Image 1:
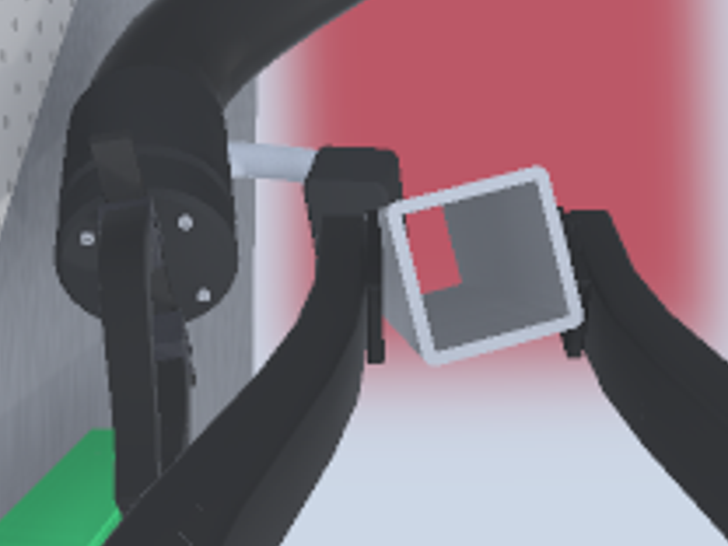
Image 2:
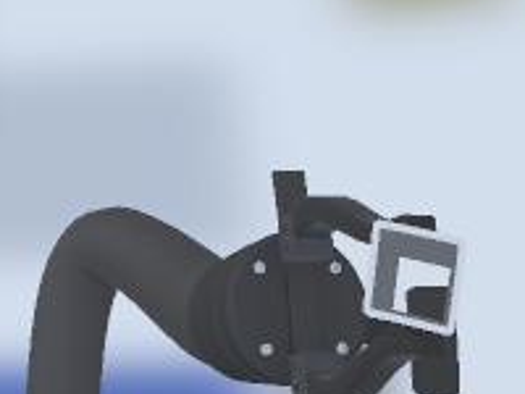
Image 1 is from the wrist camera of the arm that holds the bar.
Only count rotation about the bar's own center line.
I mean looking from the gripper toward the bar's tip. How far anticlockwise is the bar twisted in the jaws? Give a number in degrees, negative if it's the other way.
13

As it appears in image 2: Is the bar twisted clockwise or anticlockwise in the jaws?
Clockwise

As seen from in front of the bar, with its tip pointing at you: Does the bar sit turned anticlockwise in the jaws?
No
